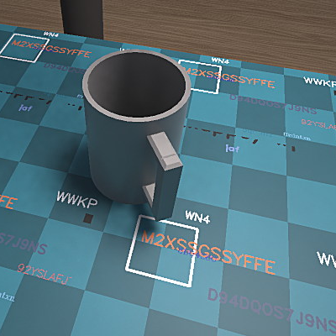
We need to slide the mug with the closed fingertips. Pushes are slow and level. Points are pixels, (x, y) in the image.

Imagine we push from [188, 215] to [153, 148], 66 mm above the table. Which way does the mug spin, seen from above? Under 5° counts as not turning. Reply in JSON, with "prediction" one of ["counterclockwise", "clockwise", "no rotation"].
{"prediction": "no rotation"}

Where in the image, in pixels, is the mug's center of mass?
[136, 141]
